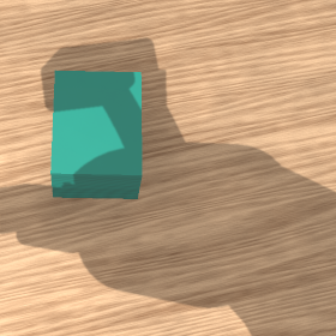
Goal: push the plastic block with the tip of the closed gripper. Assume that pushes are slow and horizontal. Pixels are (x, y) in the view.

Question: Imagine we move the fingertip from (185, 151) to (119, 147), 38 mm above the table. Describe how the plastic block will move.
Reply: It slides, and turns clockwise by about 15° (seen from above).
